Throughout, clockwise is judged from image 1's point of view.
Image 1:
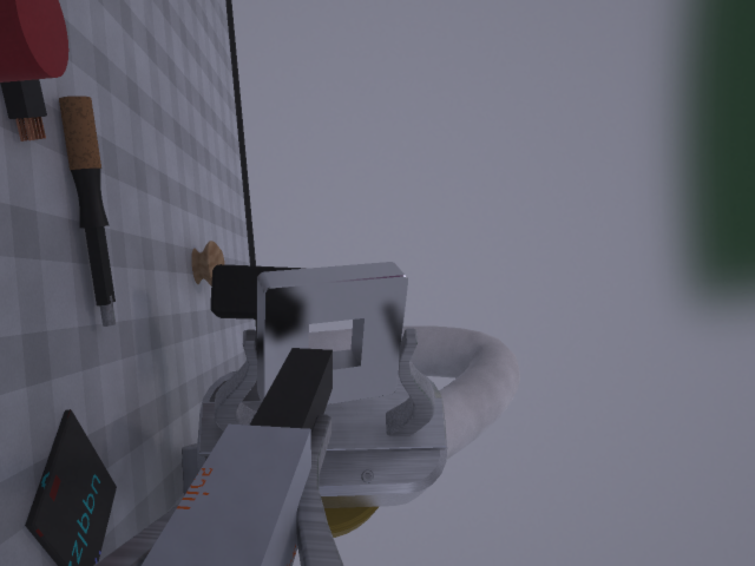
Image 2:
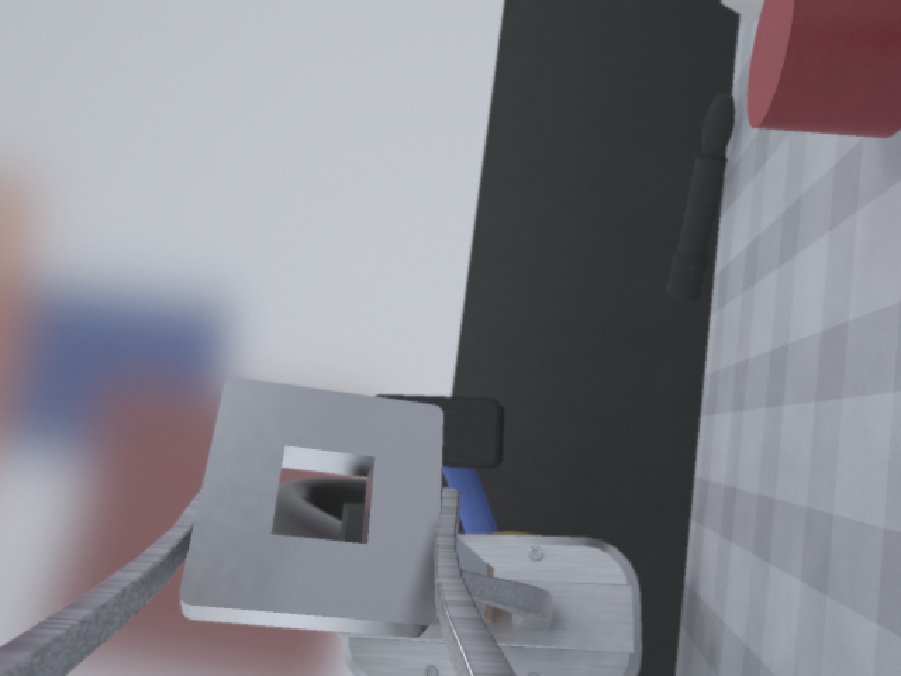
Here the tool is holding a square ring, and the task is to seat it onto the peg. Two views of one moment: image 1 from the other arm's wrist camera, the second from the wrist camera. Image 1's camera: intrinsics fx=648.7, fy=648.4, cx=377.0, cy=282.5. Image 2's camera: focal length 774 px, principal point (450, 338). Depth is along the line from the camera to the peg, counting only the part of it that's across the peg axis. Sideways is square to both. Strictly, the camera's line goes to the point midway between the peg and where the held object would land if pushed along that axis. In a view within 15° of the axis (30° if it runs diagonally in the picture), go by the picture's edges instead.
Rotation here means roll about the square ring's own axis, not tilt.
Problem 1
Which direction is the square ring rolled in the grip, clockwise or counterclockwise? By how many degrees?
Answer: Clockwise, 2.1°
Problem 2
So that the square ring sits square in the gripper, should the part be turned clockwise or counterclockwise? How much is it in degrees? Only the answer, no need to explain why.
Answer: Counterclockwise, 2.1°
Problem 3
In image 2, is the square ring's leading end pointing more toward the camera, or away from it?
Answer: Away
